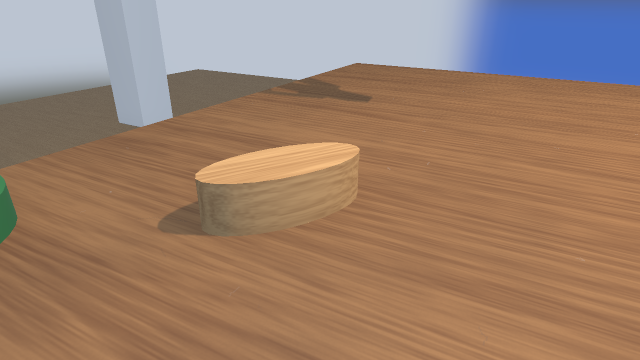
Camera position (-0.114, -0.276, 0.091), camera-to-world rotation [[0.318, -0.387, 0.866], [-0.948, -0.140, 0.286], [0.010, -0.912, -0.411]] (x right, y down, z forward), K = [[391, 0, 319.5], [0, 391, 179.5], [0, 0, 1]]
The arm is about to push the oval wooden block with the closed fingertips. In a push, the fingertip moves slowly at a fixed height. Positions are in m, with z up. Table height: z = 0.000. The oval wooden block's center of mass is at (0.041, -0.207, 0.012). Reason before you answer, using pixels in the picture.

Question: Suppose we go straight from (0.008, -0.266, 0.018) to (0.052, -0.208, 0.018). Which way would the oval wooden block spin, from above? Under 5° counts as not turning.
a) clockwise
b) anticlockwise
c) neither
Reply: Center of mass: (285, 184)
Path: (401, 232) to (294, 167)
Looking along the push, its line passes 0.009 m right of the center of mass.
Pushing on the right turns it counterclockwise.
Answer: b
